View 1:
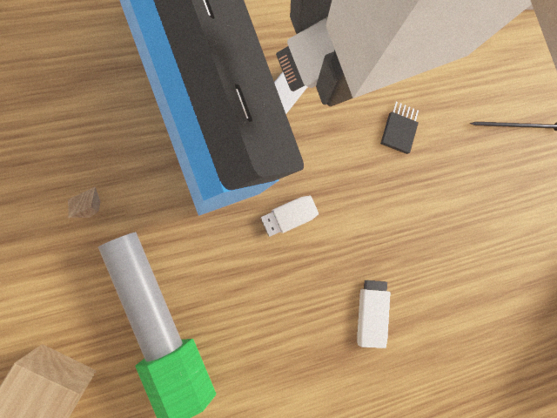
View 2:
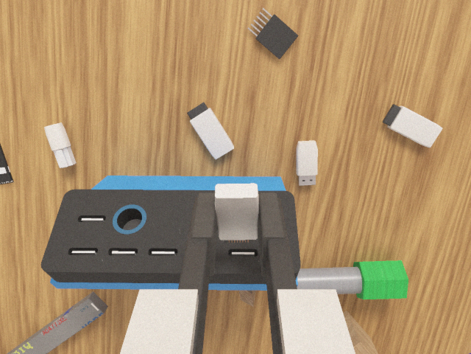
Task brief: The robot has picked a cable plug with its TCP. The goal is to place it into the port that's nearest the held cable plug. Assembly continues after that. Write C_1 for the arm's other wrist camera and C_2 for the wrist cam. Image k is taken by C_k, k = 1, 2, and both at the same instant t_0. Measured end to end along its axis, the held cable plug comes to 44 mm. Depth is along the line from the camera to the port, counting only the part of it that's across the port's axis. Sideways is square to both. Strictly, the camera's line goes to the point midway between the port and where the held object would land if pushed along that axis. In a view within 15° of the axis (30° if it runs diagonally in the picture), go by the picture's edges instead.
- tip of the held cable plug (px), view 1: (284, 72)
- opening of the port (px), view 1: (243, 102)
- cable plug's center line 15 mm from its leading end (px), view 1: (318, 54)
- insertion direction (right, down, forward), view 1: [-0.85, 0.32, 0.43]
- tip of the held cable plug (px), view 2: (238, 239)
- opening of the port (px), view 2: (243, 252)
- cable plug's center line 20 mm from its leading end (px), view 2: (237, 219)
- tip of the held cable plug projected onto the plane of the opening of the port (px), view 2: (238, 256)
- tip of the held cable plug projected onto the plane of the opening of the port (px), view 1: (238, 96)
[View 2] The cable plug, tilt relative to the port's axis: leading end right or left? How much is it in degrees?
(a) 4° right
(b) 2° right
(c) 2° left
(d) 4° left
b
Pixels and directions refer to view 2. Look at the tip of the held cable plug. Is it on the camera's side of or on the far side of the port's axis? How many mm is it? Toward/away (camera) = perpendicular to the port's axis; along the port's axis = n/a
3 mm to the camera's side
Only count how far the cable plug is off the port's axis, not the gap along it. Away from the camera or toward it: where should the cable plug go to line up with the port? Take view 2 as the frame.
Away from it
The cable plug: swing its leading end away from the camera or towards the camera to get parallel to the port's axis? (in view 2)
away
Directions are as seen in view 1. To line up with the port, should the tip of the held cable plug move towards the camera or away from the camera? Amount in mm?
2 mm away
